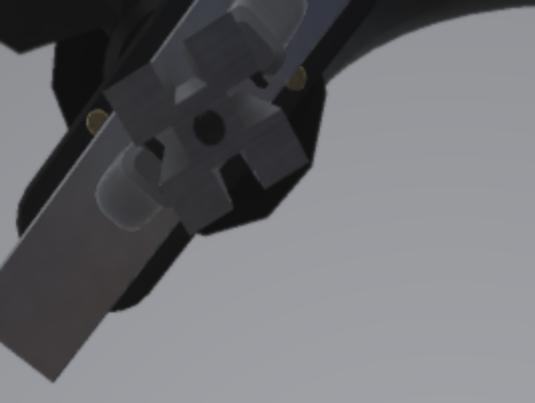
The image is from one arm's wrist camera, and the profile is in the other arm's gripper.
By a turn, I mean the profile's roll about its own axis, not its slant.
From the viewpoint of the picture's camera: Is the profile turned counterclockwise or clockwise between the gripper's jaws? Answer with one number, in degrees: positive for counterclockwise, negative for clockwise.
-18.2

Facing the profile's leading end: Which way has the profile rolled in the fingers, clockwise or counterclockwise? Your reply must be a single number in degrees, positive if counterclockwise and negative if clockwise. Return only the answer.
-18.2
